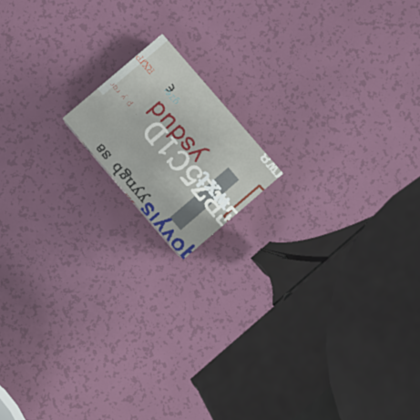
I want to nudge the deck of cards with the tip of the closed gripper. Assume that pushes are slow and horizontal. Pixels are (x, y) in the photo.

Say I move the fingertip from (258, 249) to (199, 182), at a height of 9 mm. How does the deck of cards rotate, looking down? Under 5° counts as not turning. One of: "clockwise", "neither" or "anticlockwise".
neither
